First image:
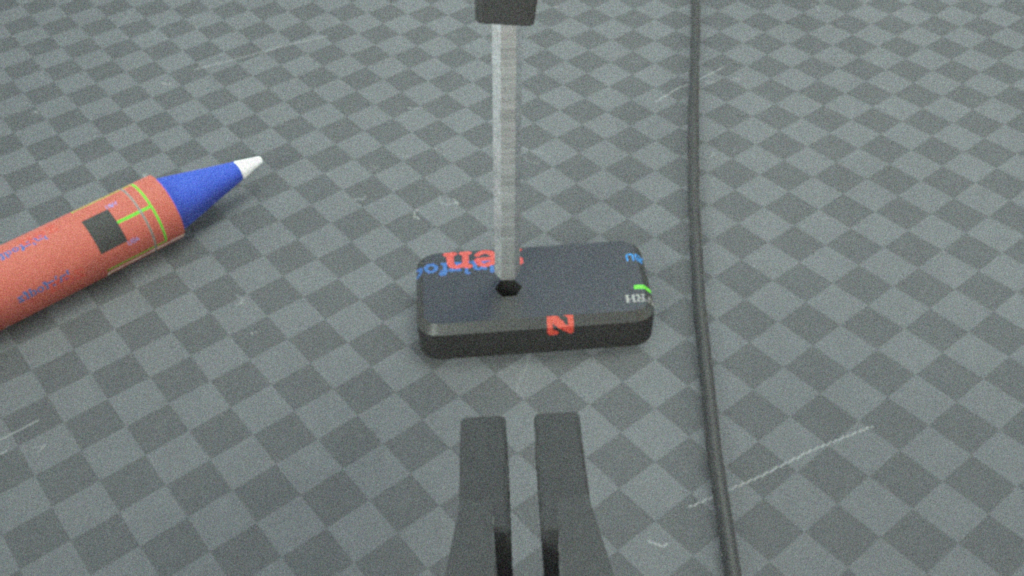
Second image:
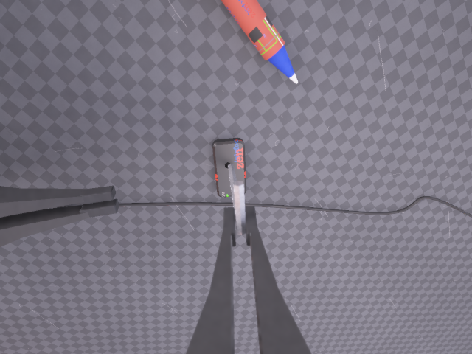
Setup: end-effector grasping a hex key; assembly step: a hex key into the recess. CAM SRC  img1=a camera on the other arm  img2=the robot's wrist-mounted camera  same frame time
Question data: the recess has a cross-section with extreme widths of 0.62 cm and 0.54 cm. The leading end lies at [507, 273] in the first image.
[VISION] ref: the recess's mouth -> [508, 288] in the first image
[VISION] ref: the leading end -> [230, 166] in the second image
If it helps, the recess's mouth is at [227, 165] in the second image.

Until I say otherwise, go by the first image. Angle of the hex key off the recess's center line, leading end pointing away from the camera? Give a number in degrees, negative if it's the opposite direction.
1
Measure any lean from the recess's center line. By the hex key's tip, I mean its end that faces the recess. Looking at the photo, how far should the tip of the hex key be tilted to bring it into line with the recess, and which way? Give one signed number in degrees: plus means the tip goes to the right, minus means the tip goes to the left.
2°
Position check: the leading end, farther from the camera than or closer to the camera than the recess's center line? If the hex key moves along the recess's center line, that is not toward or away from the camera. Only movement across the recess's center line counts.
Farther
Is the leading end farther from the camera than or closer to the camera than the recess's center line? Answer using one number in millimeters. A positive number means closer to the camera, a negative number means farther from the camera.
-2.3
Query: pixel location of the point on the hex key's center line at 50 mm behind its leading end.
[507, 82]
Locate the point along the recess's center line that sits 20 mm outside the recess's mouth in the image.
[505, 219]
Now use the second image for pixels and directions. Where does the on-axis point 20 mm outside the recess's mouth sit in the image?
[229, 175]
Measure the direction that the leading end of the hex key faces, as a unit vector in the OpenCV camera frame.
[-0.09, -0.46, 0.88]
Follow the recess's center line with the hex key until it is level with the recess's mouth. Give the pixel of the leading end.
[230, 165]
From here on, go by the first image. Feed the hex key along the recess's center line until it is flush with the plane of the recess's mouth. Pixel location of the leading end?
[507, 281]
